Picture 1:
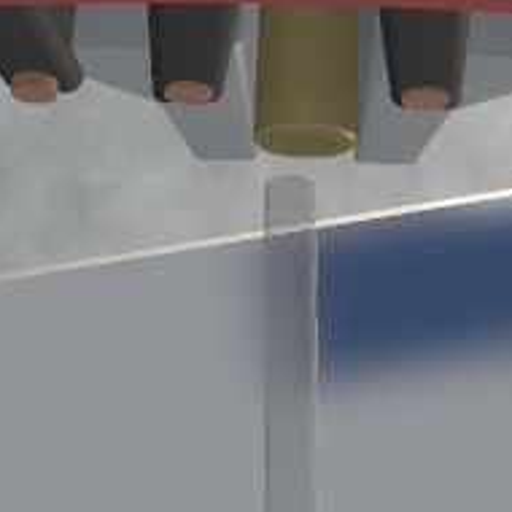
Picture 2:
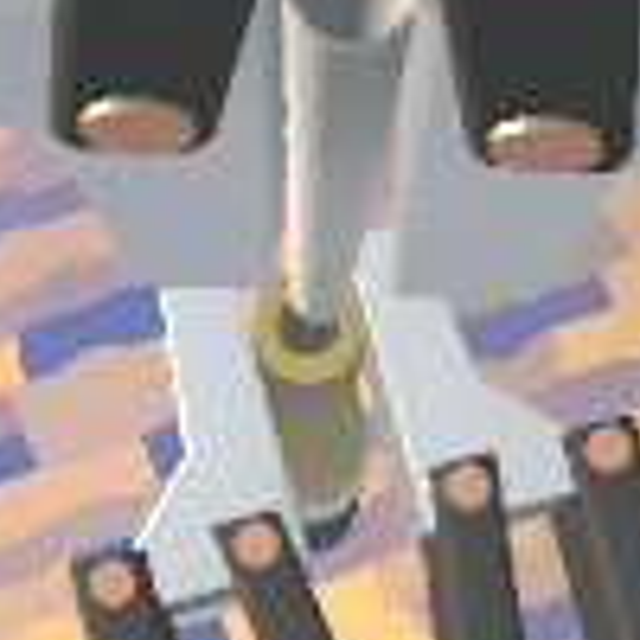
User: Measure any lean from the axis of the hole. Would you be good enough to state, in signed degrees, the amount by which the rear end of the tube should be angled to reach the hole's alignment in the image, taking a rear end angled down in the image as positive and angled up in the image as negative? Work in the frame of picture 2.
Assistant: -8°
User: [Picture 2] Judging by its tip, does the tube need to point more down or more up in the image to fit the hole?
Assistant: down
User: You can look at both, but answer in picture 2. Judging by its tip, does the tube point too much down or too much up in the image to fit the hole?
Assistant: up
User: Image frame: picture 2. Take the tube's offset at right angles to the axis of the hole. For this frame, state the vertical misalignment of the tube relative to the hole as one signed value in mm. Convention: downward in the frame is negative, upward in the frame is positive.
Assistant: +2.1 mm
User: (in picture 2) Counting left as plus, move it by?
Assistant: 1.2 mm
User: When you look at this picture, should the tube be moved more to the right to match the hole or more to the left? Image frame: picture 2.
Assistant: left
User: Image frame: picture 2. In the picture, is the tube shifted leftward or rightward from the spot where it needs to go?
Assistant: It's shifted rightward.
